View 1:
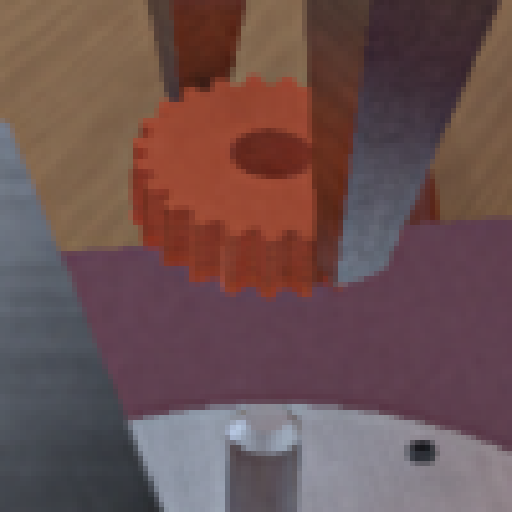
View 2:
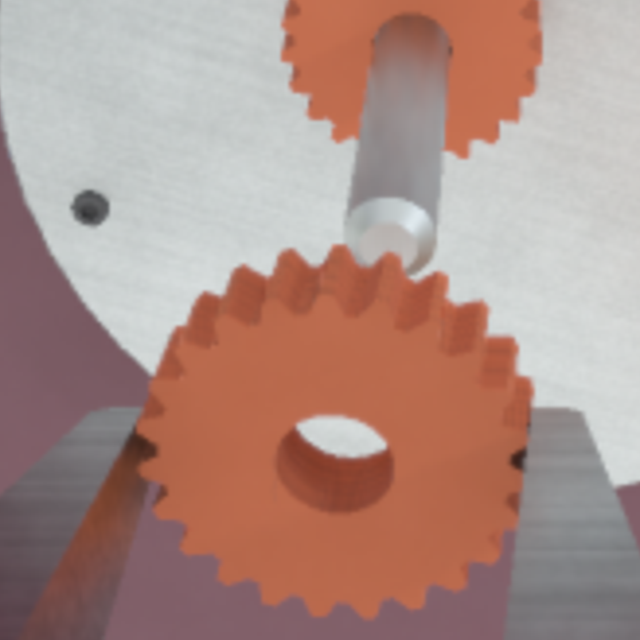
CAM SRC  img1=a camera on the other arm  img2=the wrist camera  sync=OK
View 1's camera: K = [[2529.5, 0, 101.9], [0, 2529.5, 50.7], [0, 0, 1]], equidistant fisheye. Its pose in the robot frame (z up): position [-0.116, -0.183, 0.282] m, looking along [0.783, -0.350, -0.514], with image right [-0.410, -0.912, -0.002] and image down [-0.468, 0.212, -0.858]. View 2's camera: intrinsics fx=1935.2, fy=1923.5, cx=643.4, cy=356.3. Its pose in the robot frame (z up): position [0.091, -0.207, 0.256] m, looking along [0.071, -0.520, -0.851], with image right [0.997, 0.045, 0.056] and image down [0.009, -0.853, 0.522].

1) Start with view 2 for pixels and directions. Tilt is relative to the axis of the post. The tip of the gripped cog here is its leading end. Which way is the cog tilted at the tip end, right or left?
Right
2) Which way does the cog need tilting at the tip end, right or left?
Left
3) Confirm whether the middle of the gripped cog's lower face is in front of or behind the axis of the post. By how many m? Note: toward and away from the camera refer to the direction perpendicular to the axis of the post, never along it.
0.001 m in front
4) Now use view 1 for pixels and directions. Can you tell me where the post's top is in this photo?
(265, 417)
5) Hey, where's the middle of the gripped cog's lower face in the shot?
(267, 211)
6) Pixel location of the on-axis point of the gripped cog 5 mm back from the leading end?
(270, 173)
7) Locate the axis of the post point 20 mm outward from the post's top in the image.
(272, 275)
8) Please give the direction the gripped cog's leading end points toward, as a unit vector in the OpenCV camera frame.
[-0.02, 0.83, 0.56]
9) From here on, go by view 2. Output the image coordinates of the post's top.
(388, 247)
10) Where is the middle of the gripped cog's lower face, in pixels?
(348, 410)
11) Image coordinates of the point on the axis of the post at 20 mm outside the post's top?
(374, 362)
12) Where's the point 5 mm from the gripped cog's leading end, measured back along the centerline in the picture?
(339, 446)
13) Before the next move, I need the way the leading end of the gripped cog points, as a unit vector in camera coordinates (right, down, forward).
[0.00, -0.52, 0.85]
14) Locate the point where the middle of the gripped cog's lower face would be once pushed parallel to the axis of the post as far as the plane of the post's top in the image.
(372, 231)
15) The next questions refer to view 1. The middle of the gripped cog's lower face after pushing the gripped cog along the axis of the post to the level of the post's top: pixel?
(258, 428)
